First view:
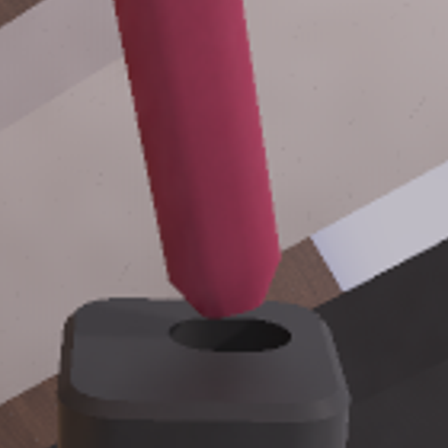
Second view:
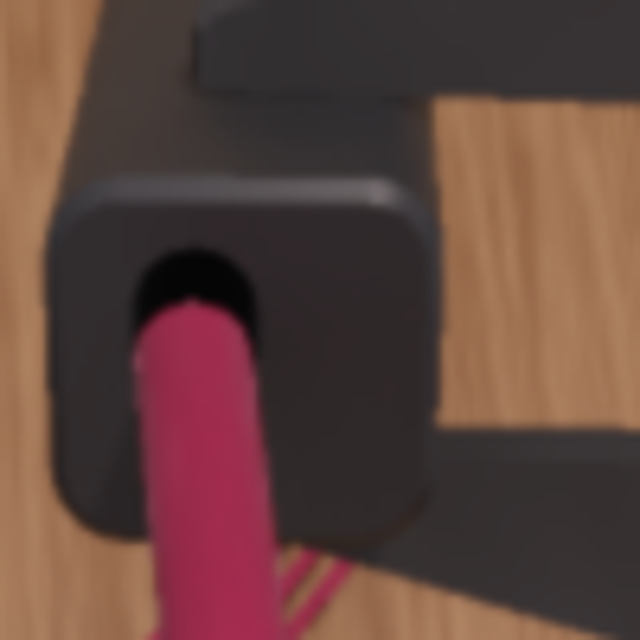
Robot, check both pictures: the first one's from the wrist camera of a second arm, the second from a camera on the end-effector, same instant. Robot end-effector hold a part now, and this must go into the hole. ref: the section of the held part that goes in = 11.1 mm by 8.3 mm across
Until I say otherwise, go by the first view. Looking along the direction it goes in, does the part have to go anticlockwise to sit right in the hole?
No

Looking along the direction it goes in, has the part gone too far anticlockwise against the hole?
Yes

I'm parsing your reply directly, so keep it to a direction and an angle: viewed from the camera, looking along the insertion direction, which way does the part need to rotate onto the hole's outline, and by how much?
clockwise 11°

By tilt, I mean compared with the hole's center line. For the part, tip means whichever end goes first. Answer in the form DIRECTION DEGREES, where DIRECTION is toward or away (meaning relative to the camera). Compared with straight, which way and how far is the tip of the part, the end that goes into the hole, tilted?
away 6

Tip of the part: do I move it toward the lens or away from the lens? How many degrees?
Toward the lens, 6°

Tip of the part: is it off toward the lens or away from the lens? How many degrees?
Away from the lens, 6°

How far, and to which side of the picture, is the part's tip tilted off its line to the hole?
12° to the right

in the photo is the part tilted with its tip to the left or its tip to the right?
right
